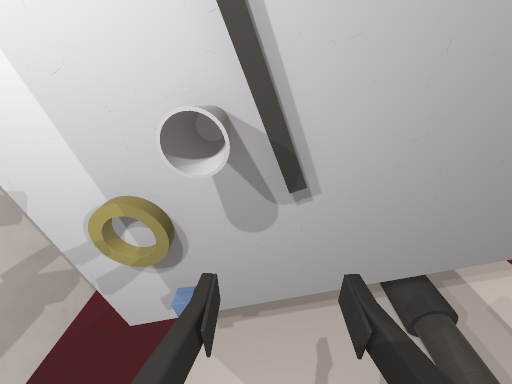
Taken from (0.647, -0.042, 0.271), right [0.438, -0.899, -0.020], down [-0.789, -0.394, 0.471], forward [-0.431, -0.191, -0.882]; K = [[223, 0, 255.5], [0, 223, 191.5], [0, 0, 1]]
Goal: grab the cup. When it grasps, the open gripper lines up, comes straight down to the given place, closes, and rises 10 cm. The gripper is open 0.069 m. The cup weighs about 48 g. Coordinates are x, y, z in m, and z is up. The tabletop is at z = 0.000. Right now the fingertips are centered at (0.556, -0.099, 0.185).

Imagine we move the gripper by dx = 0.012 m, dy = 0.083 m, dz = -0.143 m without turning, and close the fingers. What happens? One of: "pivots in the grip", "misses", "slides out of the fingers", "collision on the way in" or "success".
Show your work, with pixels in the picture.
Open fingertips: (171, 138) and (237, 138)
Their height above the table: 0.042 m
Way in: clear.
The fingers overlap it by 0.043 m from their tips.
Width at the pads: 0.059 m
Once gripped, the pads press on it about 5° from head-on.
Weight: about 48 g
Center of mass: (204, 133), 0.006 m horizontally from the middle of where it's gripped
The pads can hold that.
Answer: success
